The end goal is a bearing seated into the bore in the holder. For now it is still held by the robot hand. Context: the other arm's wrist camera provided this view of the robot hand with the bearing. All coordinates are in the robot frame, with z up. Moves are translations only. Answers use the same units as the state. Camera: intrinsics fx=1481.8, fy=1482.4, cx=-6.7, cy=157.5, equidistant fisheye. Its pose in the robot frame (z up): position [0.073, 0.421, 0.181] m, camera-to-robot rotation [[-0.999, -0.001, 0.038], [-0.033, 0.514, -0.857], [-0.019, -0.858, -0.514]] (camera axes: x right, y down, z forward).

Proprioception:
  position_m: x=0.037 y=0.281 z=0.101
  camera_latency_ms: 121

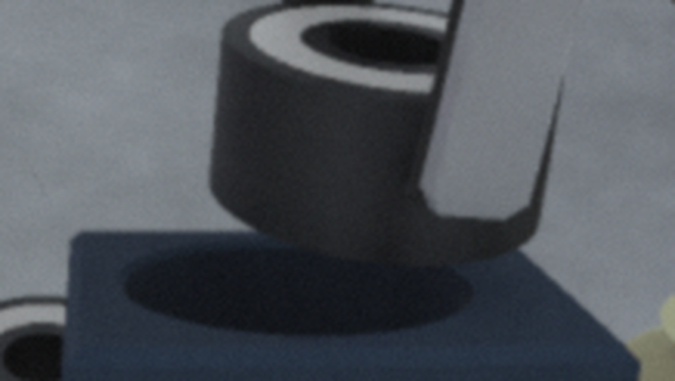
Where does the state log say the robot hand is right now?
x=0.037 y=0.281 z=0.101
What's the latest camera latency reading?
121 ms
